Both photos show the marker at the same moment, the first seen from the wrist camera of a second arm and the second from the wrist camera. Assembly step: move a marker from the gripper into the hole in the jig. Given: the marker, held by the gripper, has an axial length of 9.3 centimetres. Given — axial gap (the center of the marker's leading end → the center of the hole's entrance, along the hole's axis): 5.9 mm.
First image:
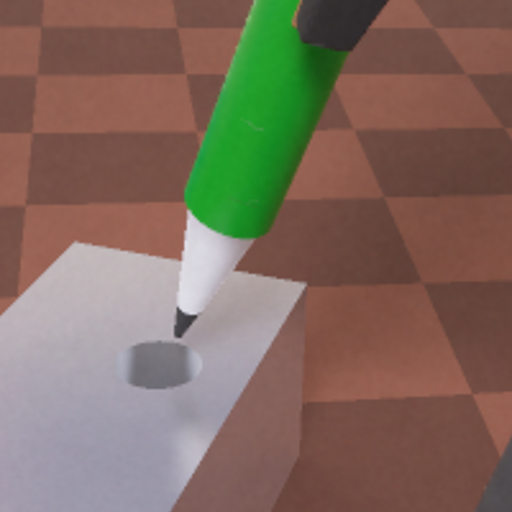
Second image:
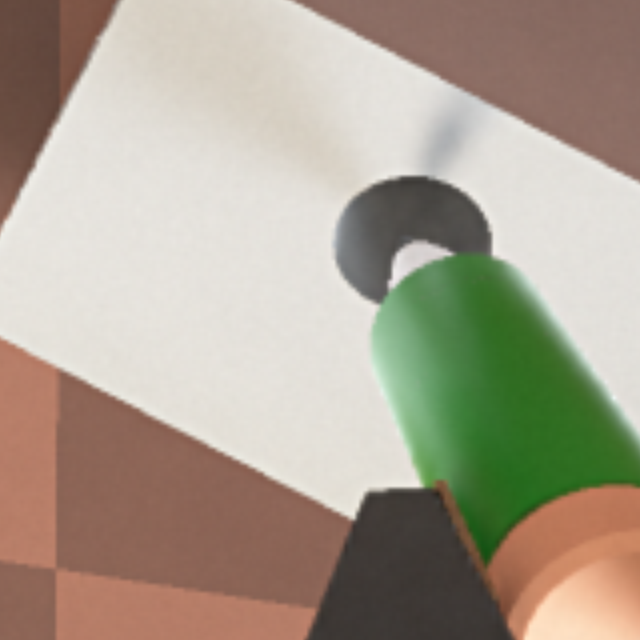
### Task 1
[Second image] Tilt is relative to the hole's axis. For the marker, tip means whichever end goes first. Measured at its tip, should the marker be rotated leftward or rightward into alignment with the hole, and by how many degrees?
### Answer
Rightward, 12.1°
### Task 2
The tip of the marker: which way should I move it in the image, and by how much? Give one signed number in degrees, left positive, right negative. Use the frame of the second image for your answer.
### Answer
-12.1°
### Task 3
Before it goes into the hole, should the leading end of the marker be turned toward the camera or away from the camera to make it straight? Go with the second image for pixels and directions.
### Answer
toward
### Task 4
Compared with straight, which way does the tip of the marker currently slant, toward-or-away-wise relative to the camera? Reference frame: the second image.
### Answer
Away from the camera
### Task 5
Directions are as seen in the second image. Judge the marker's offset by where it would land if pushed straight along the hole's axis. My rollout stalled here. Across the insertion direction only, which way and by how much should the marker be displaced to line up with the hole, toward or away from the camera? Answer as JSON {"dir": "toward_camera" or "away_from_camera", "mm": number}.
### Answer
{"dir": "away_from_camera", "mm": 4}
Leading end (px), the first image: (177, 335)
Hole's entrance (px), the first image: (158, 364)
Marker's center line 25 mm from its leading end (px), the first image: (219, 232)
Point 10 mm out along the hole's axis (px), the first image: (156, 316)
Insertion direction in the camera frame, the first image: [-0.06, 0.83, 0.56]
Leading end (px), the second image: (405, 243)
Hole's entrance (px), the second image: (411, 245)
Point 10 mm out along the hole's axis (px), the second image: (398, 298)
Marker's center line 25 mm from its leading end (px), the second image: (447, 319)
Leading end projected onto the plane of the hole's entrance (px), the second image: (413, 213)
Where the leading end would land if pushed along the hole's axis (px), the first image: (178, 362)
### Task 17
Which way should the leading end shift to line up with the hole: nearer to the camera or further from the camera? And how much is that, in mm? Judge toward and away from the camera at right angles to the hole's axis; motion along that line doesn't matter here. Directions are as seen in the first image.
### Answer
0 mm
